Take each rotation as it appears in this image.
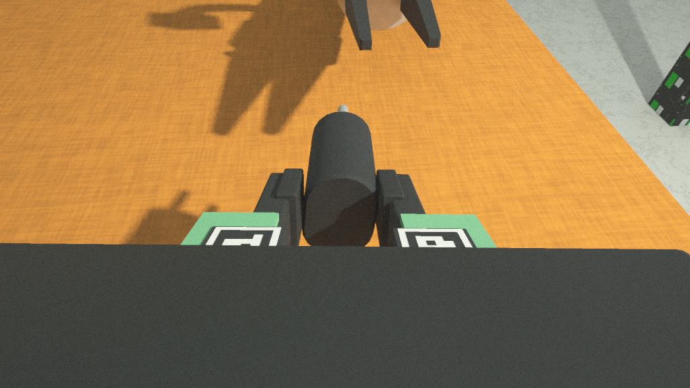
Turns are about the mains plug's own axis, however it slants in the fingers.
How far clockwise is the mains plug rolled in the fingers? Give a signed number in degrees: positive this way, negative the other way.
5.9
